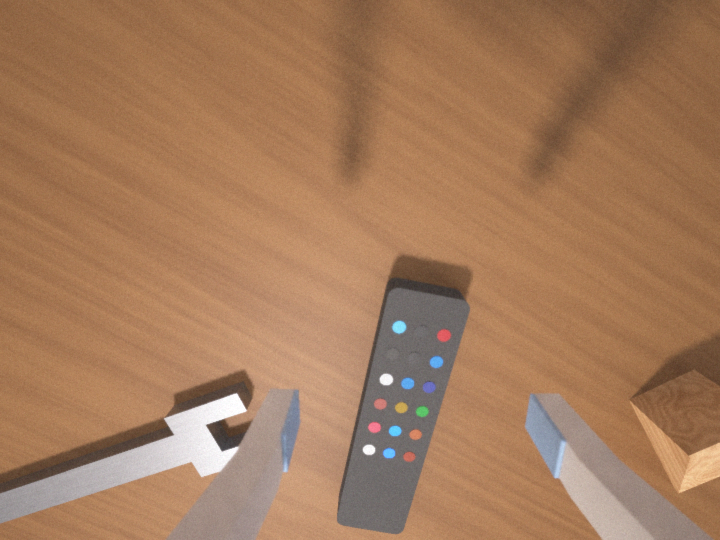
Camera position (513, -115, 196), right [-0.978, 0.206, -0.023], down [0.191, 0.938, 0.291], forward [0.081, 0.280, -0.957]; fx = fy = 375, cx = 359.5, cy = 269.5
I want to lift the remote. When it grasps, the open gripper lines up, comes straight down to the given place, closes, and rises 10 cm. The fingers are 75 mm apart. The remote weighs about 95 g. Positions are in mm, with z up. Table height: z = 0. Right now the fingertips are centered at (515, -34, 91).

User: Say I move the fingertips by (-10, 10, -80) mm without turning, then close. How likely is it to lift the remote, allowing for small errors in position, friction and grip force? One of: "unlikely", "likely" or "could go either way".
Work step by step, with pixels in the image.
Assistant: Open fingertips: (348, 324) and (487, 326)
Their height above the table: 11 mm
Way in: clear.
The fingers overlap it by 6 mm from their tips.
Width at the pads: 45 mm
Once gripped, the pads press on it about 10° from head-on.
Weight: about 95 g
Center of mass: (395, 415), 60 mm horizontally from the middle of where it's gripped
The pads can hold that.
Answer: likely

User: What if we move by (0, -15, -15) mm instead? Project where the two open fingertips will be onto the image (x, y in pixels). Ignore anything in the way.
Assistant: (296, 345) and (507, 348)

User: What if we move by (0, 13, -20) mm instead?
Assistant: (316, 399) and (508, 403)

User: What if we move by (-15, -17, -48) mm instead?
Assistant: (343, 298) and (514, 300)

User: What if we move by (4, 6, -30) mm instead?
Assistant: (306, 372) and (488, 375)

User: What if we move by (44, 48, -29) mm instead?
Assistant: (242, 468) and (409, 472)

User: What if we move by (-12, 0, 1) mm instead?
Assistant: (333, 402) and (565, 406)

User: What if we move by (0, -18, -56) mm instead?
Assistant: (311, 295) and (474, 297)

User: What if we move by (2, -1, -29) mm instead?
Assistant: (307, 359) and (493, 362)
